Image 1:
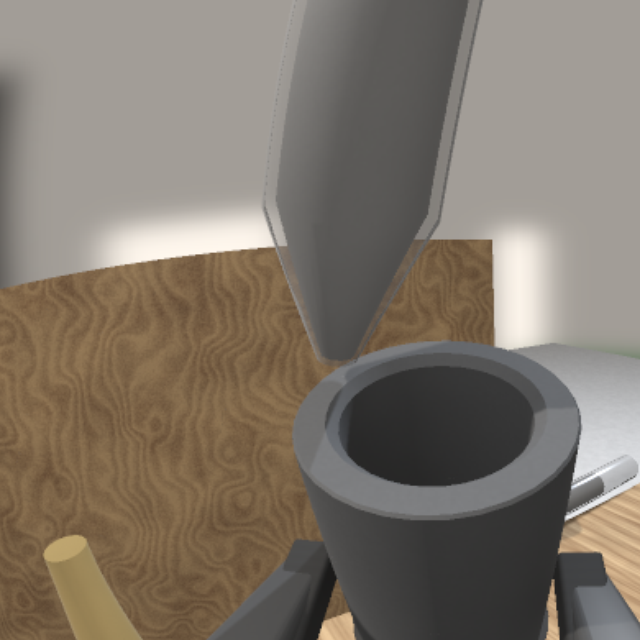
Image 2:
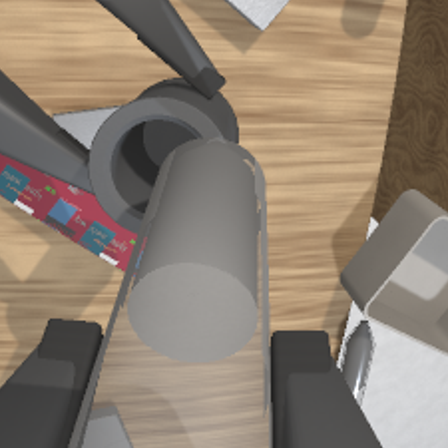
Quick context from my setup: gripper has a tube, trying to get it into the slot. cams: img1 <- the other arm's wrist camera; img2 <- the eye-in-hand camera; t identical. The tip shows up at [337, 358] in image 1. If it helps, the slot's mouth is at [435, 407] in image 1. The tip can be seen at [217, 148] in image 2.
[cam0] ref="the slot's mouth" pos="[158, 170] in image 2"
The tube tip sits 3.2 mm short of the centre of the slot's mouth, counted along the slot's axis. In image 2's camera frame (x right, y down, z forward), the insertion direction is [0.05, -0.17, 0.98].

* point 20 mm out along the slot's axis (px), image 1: [428, 269]
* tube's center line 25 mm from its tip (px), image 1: [353, 193]
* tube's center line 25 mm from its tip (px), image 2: [210, 192]
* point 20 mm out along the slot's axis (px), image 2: [146, 188]
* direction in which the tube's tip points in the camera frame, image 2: [0.06, -0.39, 0.92]
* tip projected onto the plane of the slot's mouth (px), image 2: [217, 146]
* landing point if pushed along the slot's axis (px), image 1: [340, 376]
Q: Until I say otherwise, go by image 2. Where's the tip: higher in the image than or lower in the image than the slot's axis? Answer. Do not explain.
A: higher
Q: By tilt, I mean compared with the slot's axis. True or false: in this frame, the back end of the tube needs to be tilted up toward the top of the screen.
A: True
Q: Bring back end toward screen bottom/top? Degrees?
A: Toward screen top, 12.8°
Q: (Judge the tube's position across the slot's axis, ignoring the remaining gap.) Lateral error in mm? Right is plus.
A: 16.4 mm
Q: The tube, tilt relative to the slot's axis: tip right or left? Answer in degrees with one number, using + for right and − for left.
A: +0.8
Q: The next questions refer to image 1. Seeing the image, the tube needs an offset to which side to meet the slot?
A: The right
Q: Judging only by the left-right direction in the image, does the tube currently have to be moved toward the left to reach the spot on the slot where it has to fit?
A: No
